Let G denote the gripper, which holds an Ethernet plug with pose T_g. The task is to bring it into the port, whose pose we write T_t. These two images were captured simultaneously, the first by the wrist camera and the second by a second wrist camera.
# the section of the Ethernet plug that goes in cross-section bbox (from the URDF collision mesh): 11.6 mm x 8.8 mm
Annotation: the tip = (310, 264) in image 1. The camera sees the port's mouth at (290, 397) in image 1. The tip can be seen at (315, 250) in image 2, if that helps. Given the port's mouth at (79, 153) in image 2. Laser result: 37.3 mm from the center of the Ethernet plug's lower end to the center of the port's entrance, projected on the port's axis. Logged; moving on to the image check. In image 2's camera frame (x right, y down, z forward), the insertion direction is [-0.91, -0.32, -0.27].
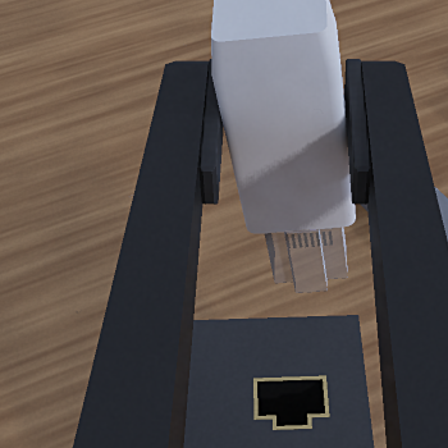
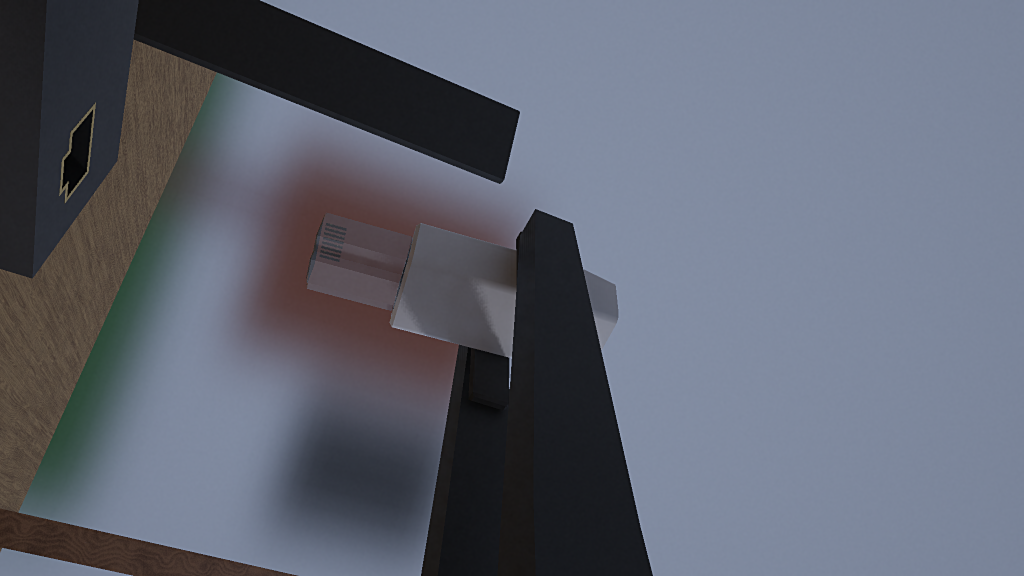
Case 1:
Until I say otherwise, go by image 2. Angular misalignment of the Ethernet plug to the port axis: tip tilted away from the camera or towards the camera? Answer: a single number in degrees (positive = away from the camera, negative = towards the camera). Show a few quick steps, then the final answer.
If it were straight, the Ethernet plug would be seen about 91° from end-on
It's seen about 85° from end-on
Its back end leans 91 - 85 = 6° towards the camera, so its tip points away from the camera
Final answer: 6

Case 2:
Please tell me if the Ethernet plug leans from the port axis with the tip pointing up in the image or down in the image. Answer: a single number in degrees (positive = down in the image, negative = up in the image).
4

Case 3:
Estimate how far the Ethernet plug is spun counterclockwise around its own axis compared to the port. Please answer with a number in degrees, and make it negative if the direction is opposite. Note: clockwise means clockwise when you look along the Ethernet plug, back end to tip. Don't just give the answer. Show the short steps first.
Across its tip, its midline runs from (310, 276) to (320, 223)
Matched to the port, that would run from (310, 275) to (320, 224)
So it's rolled about 2° clockwise
Final answer: -2

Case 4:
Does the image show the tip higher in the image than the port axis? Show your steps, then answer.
Tip at (315, 250), port at (79, 153)
Gap along the axis ≈ 37.3 mm
Pushed straight in, it lands at (78, 169)
Its miss has a component of 15.2 px down in the image
Scale that way ≈ 6.55 px/mm
Offset = 15.2 / 6.55 = 2.3 mm
Final answer: No

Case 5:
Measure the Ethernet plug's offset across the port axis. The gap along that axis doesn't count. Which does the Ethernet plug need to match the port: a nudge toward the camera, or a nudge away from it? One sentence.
It needs a nudge toward the camera.

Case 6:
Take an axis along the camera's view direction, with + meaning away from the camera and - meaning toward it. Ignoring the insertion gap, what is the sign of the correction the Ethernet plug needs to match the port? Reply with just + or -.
-
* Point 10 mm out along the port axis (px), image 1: (291, 365)
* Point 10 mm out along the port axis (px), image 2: (148, 177)
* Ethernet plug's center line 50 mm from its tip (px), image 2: (594, 326)
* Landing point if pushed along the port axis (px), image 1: (307, 396)
